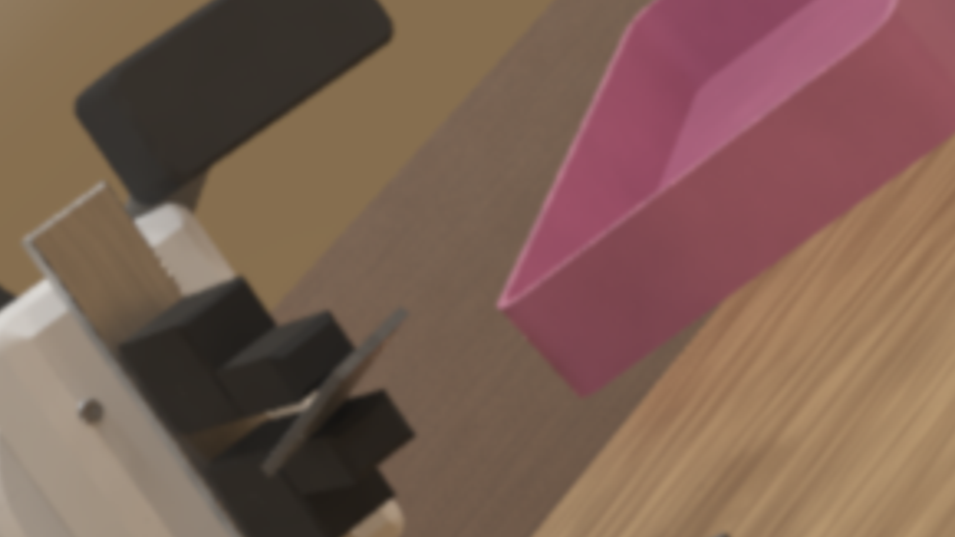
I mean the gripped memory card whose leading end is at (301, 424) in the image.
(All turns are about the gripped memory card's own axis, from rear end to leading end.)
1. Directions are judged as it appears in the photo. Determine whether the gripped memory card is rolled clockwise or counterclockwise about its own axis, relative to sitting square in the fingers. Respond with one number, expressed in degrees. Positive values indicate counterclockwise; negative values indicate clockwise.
19
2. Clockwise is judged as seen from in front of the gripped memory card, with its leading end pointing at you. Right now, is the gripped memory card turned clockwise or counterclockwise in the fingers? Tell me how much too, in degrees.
19° counterclockwise
